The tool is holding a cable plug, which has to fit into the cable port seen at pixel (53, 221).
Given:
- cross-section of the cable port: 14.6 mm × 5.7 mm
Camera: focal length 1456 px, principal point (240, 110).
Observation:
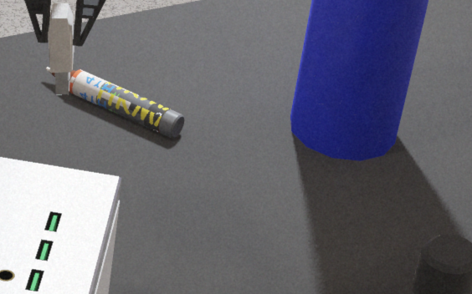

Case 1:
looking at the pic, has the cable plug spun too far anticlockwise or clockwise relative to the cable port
anticlockwise
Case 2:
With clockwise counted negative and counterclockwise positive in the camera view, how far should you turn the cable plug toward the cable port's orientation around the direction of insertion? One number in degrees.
-8.0°
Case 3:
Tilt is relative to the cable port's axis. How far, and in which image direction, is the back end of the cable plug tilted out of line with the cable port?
6.6° to the left
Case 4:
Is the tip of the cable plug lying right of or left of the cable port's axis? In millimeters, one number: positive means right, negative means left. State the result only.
-1
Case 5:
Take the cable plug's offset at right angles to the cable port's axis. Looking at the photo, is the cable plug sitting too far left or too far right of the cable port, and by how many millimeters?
Too far left, 1 mm
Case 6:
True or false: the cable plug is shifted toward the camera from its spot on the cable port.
True
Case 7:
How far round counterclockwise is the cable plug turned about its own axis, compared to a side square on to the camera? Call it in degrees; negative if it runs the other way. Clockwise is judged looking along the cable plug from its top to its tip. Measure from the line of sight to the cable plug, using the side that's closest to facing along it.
-3.7
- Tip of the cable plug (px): (63, 85)
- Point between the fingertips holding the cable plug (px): (60, 41)
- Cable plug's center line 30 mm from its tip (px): (60, 21)
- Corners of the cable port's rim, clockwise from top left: (50, 211), (62, 213), (56, 232), (43, 230)
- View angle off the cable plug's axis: 58.7 degrees
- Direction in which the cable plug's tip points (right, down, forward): [-0.03, 0.84, 0.53]
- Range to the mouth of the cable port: 66.0 cm
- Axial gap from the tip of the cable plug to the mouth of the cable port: 83 mm
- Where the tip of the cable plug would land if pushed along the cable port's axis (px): (48, 245)
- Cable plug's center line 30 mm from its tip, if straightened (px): (69, 22)
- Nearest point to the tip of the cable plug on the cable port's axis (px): (68, 64)
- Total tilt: 6.6 degrees
